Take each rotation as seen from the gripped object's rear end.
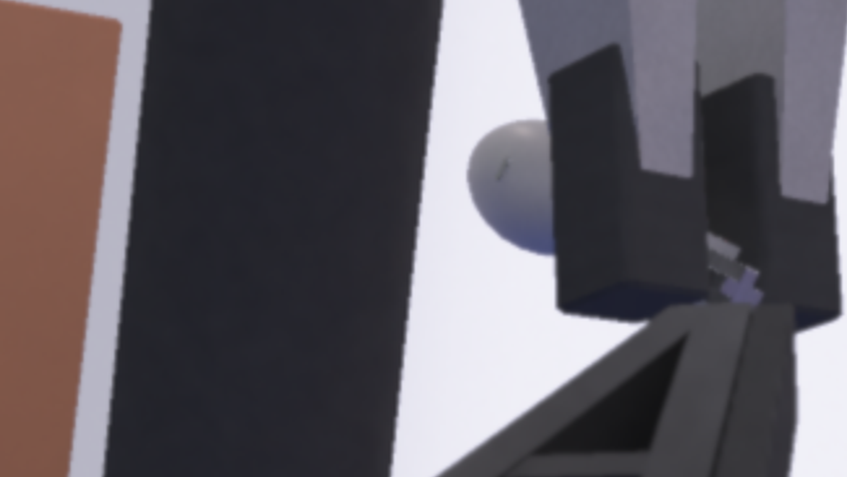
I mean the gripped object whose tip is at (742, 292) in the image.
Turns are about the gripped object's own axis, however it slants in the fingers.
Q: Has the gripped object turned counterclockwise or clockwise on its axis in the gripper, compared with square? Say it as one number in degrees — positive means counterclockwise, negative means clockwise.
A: +12.0
